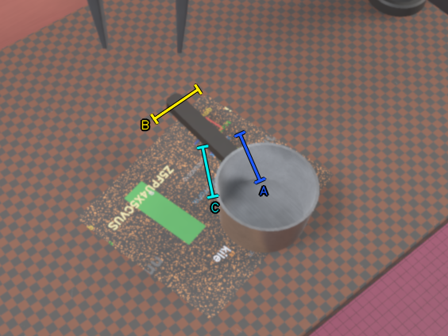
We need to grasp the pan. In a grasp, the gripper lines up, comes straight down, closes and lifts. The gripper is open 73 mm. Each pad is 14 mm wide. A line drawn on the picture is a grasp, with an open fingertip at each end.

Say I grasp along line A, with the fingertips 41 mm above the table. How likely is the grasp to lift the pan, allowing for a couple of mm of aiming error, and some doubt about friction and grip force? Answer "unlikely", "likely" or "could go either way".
likely
